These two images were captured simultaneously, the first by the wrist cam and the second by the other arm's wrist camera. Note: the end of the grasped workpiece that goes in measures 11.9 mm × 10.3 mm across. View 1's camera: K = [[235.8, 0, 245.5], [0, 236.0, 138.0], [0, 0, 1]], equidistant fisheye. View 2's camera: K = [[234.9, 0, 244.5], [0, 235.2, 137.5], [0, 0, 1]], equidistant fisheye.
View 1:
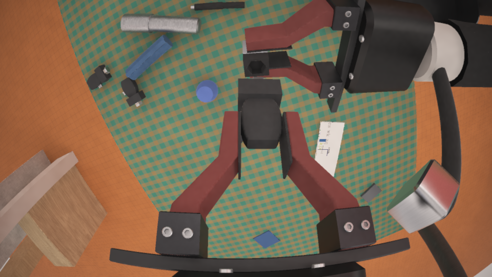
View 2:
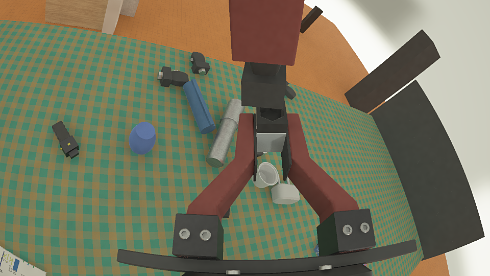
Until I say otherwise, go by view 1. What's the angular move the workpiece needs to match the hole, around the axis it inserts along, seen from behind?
6.9 degrees counterclockwise
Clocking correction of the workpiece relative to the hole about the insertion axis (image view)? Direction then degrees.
CCW 6.9 deg
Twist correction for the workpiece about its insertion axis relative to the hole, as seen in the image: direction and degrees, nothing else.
counterclockwise 6.9°
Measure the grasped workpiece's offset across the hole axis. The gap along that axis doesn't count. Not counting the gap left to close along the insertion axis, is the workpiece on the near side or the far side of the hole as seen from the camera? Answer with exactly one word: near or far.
far
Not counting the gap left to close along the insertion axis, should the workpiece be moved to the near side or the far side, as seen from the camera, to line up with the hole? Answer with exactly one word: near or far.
near
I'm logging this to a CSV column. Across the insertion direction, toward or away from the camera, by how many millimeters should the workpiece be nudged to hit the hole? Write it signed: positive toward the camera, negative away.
4.6
